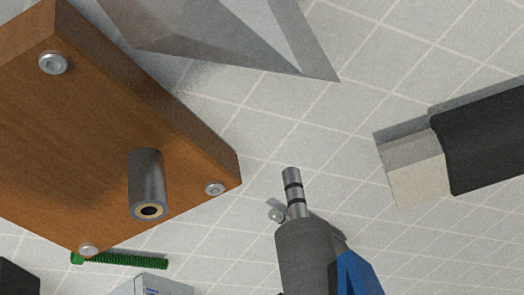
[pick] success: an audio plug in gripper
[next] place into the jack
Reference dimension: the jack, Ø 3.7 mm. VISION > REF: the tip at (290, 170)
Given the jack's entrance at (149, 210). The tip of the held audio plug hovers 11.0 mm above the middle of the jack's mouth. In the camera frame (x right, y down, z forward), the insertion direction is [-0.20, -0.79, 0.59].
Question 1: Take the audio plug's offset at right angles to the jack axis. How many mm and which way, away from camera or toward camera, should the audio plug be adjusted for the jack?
22.7 mm away from the camera.
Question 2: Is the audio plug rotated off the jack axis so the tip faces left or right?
Right
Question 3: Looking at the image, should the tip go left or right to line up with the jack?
Left
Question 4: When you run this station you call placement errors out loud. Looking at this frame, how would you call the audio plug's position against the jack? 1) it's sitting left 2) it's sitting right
2
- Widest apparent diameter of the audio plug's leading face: 13 px
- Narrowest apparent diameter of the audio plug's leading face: 8 px
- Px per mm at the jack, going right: 4.6
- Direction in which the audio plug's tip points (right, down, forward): [-0.16, -0.79, 0.60]
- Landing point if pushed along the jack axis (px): (279, 126)
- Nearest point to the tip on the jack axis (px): (152, 253)
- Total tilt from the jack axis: 2 degrees
